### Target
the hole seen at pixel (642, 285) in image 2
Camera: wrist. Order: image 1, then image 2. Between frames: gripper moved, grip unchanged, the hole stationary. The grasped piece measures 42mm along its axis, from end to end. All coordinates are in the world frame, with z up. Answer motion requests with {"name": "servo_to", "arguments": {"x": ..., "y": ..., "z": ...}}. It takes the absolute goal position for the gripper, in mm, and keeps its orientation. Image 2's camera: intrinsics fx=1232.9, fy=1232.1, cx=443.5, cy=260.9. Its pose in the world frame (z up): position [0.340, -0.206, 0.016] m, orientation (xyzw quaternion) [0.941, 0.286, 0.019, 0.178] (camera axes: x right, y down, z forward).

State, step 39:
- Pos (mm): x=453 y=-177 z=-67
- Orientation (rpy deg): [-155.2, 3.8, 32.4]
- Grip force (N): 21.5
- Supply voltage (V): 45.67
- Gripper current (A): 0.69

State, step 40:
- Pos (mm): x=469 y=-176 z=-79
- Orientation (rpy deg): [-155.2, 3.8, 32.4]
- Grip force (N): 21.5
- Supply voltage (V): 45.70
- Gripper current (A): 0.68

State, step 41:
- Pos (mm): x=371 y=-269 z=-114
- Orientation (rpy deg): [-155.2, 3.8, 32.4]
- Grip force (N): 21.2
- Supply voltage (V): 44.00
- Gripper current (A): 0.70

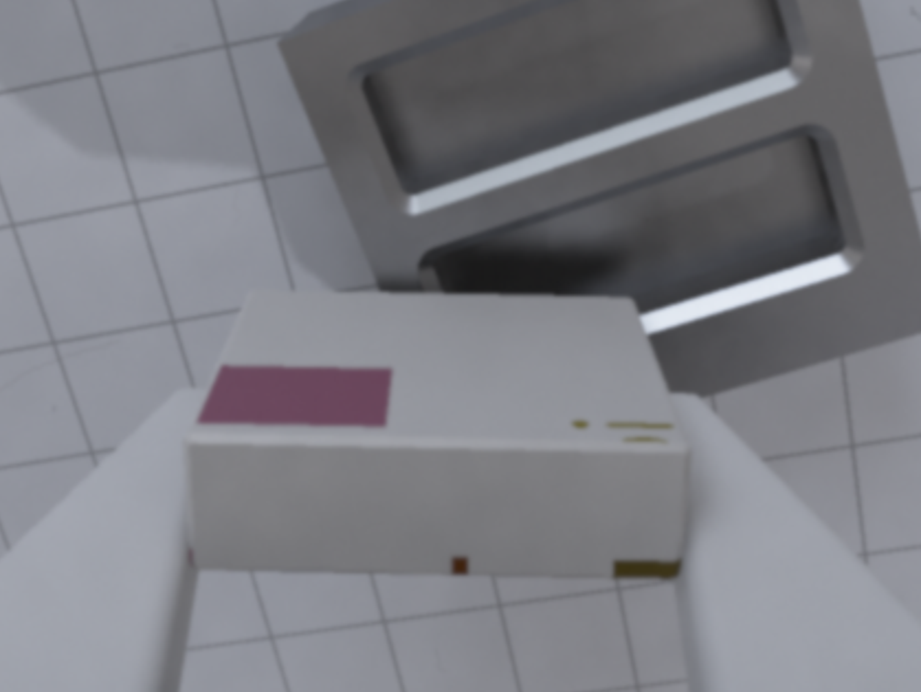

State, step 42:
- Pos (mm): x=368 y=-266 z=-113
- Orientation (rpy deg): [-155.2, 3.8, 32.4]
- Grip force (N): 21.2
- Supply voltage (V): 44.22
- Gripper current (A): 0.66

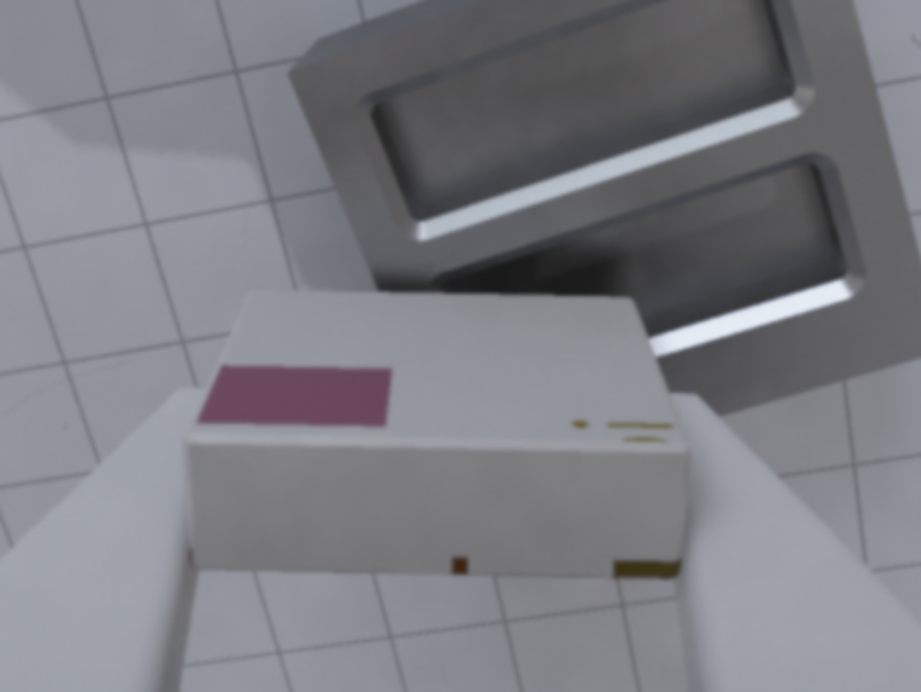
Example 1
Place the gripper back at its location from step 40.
{"name": "servo_to", "arguments": {"x": 469, "y": -176, "z": -79}}
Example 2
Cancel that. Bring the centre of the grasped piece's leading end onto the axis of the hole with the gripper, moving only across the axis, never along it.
{"name": "servo_to", "arguments": {"x": 385, "y": -245, "z": -113}}
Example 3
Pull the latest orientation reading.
[-155.2, 3.8, 32.4]
